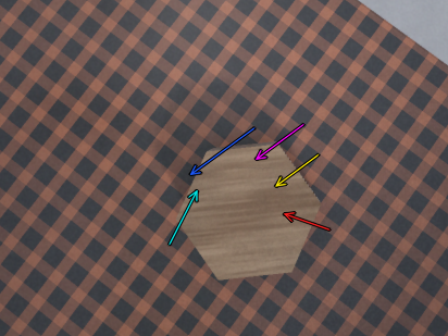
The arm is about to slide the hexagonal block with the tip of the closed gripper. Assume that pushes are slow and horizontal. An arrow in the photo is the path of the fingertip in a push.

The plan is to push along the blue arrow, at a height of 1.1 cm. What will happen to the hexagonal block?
It slides, and turns counterclockwise by about 25° (seen from above).
